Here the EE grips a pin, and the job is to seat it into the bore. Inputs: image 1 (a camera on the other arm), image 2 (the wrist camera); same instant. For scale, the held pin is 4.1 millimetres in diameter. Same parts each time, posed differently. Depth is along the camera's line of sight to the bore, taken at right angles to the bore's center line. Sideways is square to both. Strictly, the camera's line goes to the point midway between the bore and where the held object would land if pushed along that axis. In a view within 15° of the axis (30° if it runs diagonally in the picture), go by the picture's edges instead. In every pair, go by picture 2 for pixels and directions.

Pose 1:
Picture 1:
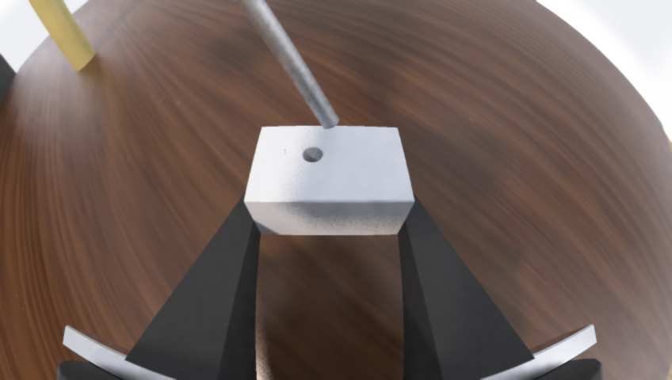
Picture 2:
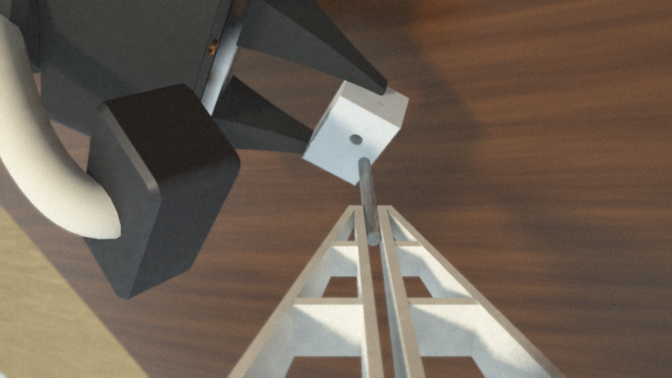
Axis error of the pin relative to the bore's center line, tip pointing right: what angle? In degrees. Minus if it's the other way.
-9

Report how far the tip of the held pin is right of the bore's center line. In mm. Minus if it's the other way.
5.0

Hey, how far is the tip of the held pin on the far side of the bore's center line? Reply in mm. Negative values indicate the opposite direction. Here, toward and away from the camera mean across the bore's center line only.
5.4

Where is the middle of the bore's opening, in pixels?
x=356, y=139

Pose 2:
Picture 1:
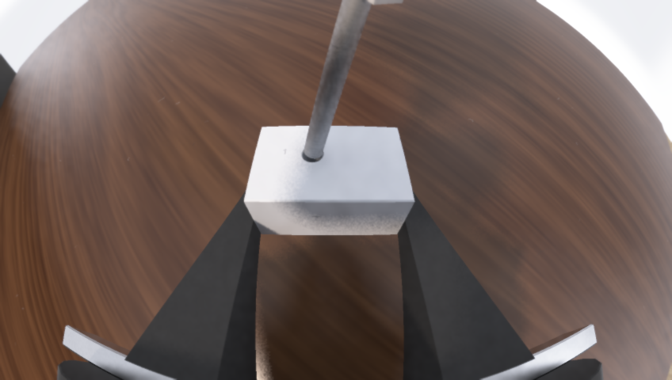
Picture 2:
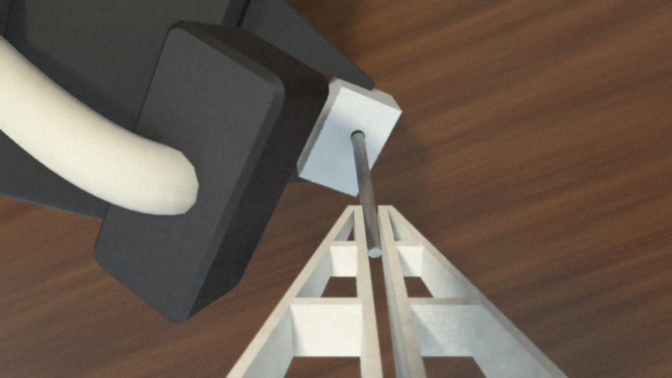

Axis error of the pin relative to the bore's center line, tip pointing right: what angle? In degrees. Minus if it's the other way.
9

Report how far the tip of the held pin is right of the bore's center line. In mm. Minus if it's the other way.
-0.1

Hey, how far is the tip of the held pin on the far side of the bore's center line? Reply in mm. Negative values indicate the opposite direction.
0.0

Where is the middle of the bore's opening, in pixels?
x=357, y=136

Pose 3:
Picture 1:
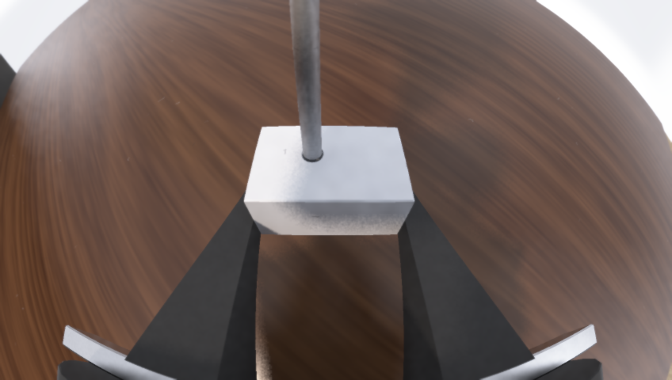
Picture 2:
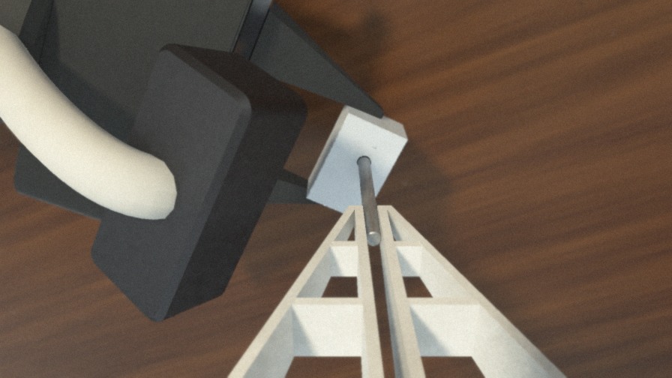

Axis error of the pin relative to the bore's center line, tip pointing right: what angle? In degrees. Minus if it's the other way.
0

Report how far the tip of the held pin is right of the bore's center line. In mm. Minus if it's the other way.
0.0

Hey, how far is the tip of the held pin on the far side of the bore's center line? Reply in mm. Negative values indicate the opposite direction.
0.0

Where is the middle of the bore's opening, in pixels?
x=364, y=162

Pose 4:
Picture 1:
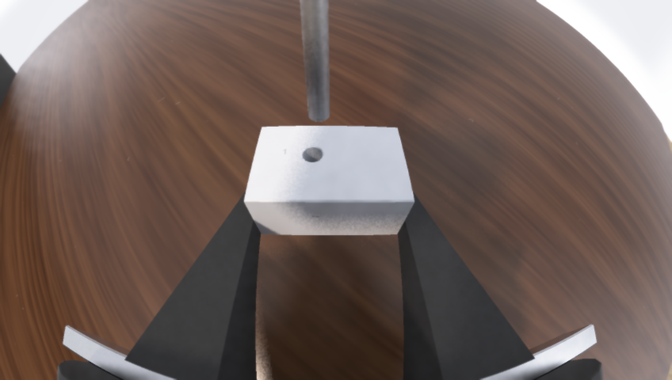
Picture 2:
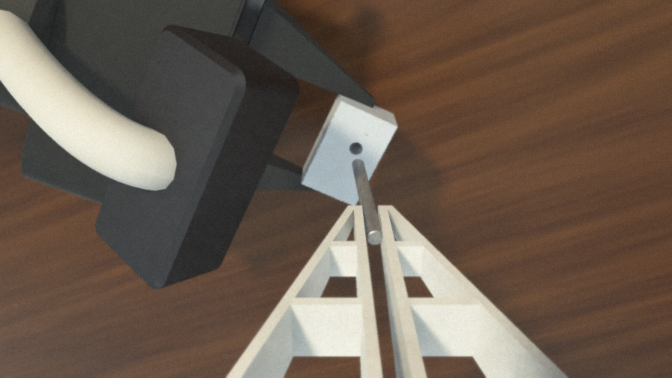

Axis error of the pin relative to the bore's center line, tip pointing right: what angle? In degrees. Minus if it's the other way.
-3

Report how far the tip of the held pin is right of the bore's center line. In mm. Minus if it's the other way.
0.2

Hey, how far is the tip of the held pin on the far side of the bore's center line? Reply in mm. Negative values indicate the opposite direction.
2.0

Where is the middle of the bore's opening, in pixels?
x=355, y=148

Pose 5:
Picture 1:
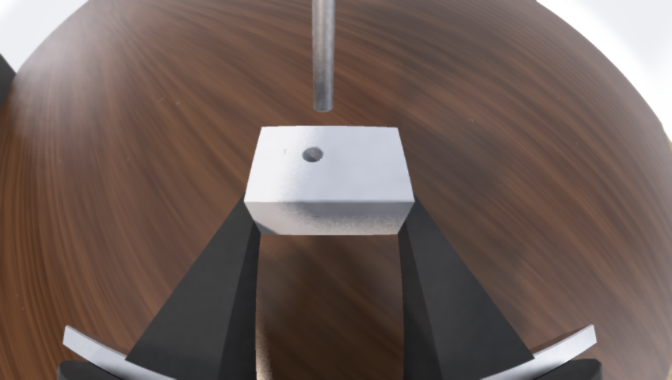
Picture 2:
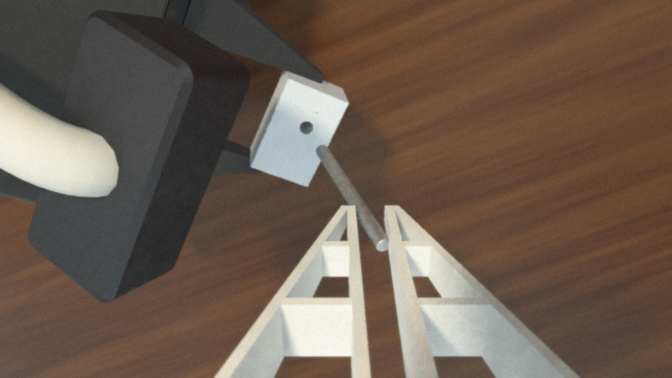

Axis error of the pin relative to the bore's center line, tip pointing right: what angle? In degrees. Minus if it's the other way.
-11

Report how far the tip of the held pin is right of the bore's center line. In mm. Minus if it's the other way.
3.2

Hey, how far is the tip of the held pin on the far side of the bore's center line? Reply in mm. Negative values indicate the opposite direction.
5.2

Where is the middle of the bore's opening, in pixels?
x=306, y=127

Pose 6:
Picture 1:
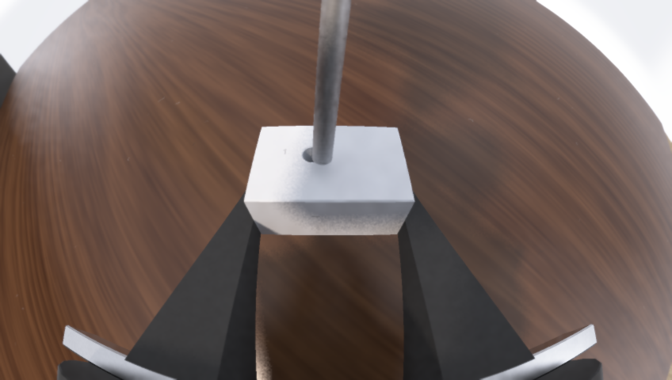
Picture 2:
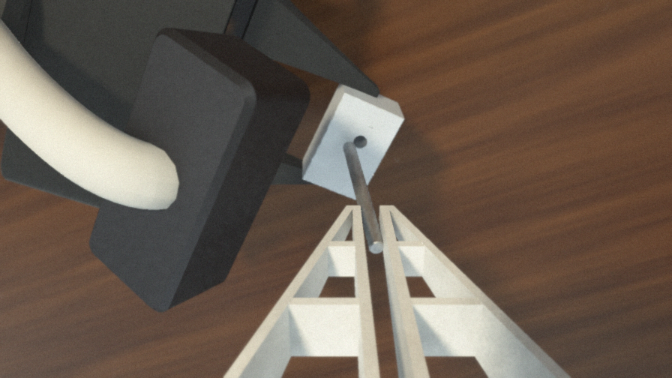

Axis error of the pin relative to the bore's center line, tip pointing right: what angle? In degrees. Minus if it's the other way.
-4

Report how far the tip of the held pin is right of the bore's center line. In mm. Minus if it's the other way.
-4.0

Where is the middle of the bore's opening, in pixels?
x=360, y=142
